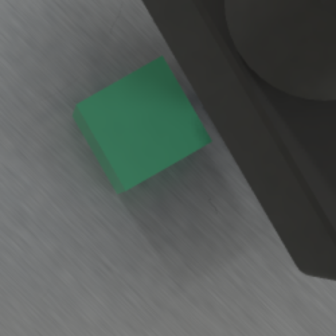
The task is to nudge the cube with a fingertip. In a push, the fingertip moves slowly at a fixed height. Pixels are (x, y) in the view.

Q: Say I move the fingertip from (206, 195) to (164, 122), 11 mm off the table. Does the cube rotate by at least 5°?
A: Yes
